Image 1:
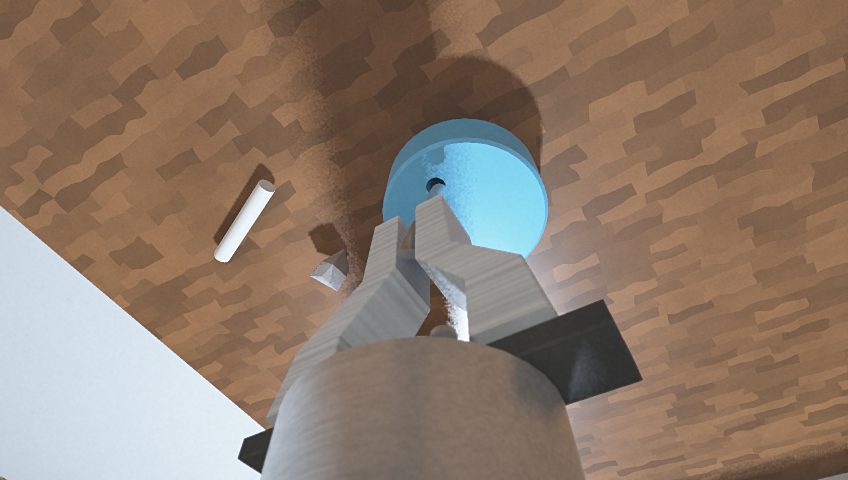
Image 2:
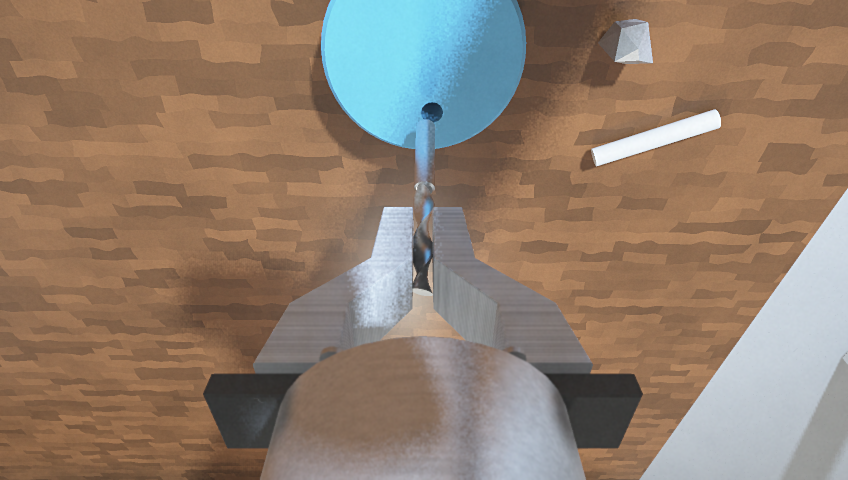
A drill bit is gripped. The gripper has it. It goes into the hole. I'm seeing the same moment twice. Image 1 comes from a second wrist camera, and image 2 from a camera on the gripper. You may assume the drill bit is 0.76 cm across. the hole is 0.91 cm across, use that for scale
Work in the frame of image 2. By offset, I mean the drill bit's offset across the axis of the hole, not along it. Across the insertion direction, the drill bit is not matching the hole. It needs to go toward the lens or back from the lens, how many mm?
Toward the lens, 1 mm.
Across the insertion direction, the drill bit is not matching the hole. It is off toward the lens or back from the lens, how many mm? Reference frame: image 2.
Back from the lens, 1 mm.
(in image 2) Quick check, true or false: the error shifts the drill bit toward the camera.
False
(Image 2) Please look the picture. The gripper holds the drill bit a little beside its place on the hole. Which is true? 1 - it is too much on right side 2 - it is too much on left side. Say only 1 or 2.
2
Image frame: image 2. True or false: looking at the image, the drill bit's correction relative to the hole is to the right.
True
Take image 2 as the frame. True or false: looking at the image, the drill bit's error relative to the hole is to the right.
False
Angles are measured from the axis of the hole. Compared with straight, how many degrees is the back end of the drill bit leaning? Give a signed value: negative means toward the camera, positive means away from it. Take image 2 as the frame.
+14.1°
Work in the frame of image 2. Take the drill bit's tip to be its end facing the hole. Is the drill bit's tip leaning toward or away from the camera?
It's leaning toward the camera.
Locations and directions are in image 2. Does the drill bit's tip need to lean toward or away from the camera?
It needs to lean away from the camera.
